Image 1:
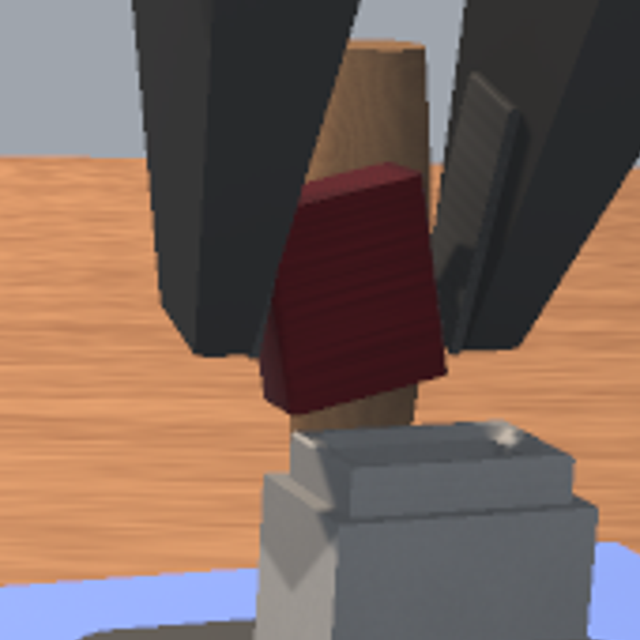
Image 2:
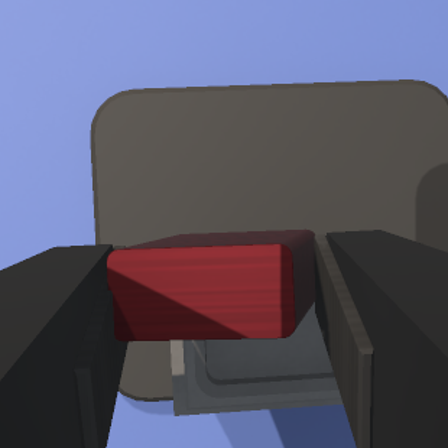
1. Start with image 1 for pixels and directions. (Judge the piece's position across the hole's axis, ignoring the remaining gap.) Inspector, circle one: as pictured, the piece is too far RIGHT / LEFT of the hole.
Left
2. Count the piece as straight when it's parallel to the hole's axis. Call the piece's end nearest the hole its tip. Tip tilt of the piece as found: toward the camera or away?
As found, the tip is tilted 5° away from the camera.
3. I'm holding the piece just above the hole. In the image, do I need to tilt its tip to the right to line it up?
No
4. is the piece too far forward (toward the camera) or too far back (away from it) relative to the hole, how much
too far back, 7.7 mm
